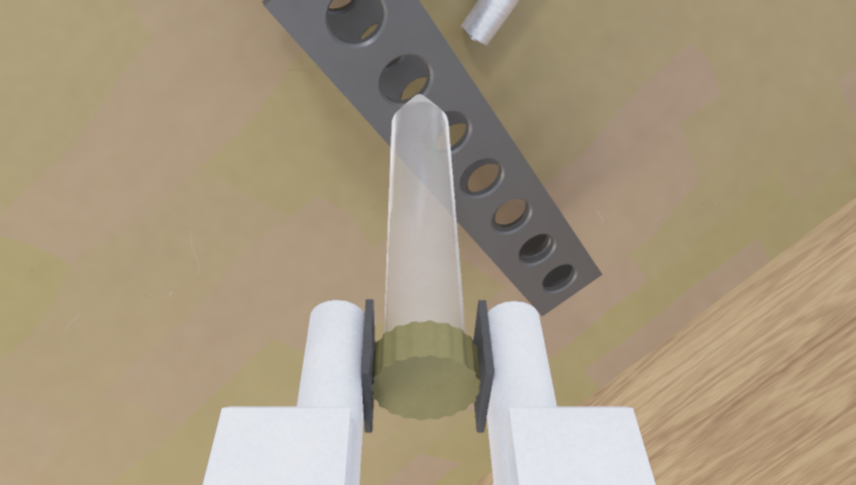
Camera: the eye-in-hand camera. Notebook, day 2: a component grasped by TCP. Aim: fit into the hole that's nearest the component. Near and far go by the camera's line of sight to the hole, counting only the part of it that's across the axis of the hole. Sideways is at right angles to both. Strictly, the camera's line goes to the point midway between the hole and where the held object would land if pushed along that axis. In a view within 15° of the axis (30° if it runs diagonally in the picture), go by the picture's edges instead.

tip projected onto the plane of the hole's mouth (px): [406, 81]
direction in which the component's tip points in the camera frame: [-0.02, -0.67, 0.74]
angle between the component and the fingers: 0°
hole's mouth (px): [406, 81]
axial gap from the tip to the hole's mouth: 14.6 mm
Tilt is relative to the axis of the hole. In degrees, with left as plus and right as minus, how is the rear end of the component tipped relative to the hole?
+16°
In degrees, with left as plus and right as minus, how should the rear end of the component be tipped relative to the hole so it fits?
-16°
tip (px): [419, 100]
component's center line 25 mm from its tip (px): [420, 140]
